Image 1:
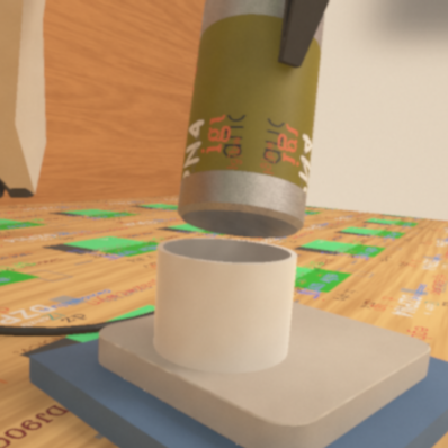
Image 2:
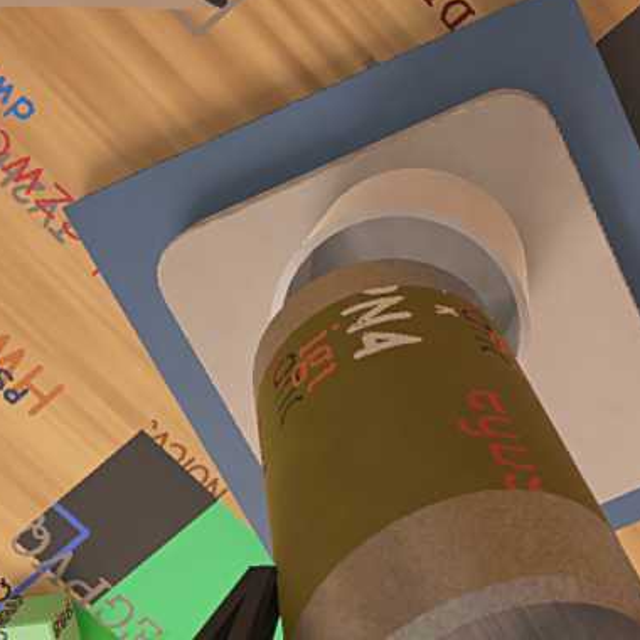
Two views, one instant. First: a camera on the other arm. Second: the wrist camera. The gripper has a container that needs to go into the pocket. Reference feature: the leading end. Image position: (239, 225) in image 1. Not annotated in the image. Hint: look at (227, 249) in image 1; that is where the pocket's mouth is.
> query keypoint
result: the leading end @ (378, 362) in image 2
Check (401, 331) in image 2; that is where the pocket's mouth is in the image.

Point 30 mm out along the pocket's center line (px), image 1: (233, 167)
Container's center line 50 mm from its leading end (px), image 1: (254, 97)
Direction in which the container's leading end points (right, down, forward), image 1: [-0.12, 0.99, -0.12]
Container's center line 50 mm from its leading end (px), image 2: (437, 539)
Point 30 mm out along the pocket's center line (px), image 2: (383, 393)
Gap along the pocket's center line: 9.5 mm
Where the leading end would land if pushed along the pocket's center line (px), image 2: (384, 343)
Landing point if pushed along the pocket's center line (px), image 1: (237, 251)

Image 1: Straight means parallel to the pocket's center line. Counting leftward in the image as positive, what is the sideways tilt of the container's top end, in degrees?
-2.7°

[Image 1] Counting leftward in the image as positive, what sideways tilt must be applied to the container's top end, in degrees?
2.7°

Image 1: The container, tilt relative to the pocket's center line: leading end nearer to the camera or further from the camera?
Nearer

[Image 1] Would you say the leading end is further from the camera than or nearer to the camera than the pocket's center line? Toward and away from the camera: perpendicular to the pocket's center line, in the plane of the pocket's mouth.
Nearer

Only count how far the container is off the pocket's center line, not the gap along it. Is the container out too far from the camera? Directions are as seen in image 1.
No
